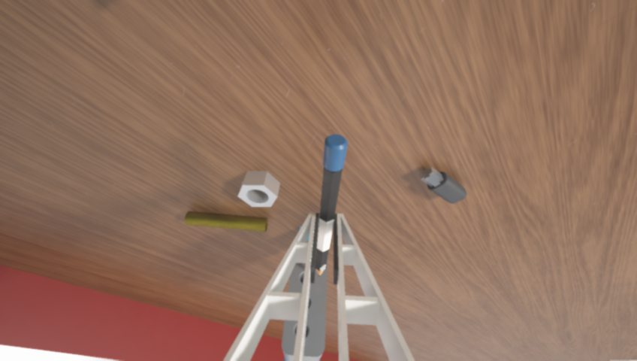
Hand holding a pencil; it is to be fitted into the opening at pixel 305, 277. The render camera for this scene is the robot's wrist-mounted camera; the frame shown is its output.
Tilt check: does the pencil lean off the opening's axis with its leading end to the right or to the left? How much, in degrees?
Right, 1 degree
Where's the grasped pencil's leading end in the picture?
(319, 275)
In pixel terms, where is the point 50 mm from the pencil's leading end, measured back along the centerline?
(322, 245)
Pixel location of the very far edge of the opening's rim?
(306, 272)
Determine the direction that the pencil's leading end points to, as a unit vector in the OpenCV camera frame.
[-0.05, 0.66, 0.75]
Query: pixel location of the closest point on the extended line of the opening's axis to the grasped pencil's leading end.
(306, 274)
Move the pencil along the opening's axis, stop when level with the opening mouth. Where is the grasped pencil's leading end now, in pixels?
(318, 279)
